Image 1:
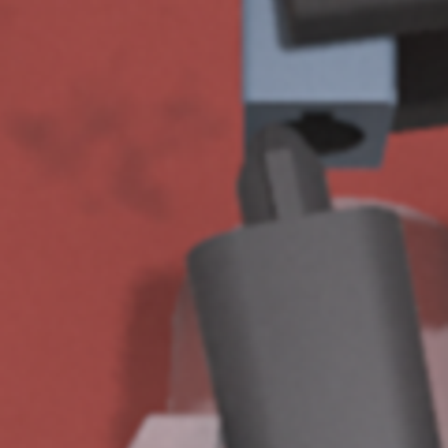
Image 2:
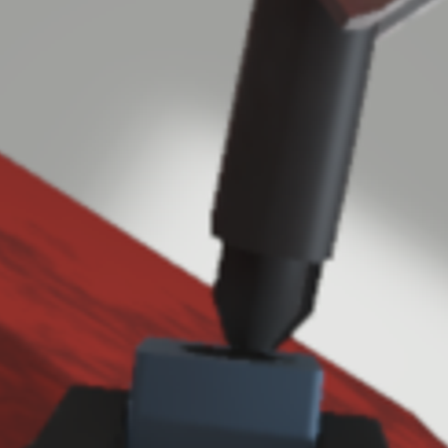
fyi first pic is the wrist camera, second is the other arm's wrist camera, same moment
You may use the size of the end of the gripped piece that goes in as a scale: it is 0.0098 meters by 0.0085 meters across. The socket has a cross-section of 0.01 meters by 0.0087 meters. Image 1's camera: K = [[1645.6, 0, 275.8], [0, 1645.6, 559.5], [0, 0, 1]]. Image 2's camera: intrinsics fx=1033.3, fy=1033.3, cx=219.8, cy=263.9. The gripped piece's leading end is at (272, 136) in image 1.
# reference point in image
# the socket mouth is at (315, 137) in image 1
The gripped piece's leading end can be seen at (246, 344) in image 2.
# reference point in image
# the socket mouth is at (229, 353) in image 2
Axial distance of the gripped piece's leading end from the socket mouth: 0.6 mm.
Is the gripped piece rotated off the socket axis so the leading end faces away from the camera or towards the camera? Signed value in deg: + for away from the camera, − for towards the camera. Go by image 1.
4
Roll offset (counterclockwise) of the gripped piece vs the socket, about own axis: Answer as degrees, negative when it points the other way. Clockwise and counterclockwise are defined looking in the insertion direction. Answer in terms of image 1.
3
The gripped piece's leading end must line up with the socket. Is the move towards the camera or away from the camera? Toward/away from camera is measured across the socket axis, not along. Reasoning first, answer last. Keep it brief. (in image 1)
Image 1: leading end at (272, 136), socket at (315, 137)
Image 2: leading end at (246, 344), socket at (229, 353)
Let g be the gap along the axis, d the offset away from image 1's camera, and s the offset to the right in image 1
s ≈ -4.0 mm
In image 1 it looks -0.1 mm out along the axis: 0.92 g + 0.38 d + 0.01 s = -0.1
In image 2 it looks 1.5 mm across the axis (right is positive): -1.0 d + 0.03 s = 1.5
Solving: g = 0.6 mm, d = -1.6 mm
=> away
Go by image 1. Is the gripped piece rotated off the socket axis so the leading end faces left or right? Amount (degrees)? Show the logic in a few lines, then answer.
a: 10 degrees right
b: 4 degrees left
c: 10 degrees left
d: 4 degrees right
Leading end at (272, 136)
20 mm back along its center line: (312, 340)
If it were straight, that would be at (272, 349)
The difference has a component of 39.5 px right
At about 11.18 px/mm, that's 39.5 / 11.18 = 3.5 mm
Its back end leans asin(3.5 / 20) = 10° that way, so its leading end points left
=> c
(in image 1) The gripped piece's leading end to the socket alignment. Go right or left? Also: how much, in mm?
right, 4.0 mm
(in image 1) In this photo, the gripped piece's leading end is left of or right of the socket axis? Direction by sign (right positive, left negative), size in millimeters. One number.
-4.0
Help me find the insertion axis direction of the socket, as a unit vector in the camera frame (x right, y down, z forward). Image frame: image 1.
[0.00, -0.99, 0.14]
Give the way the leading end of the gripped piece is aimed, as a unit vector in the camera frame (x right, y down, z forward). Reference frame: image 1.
[-0.18, -0.96, 0.21]
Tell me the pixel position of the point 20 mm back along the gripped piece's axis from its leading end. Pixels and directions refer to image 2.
(288, 136)
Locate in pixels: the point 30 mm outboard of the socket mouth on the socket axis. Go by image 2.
(265, 23)
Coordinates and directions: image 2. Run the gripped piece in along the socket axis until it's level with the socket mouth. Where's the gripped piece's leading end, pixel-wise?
(246, 350)
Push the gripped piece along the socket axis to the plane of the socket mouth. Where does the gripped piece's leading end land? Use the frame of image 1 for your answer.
(272, 131)
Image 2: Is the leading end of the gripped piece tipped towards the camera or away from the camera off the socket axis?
away
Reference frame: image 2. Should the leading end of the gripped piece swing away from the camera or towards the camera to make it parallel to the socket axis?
towards
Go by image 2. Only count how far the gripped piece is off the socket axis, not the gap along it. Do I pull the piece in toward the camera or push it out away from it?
Pull it in toward the camera, 4.0 mm.
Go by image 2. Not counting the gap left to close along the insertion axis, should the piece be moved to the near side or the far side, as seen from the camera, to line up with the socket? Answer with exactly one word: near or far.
near
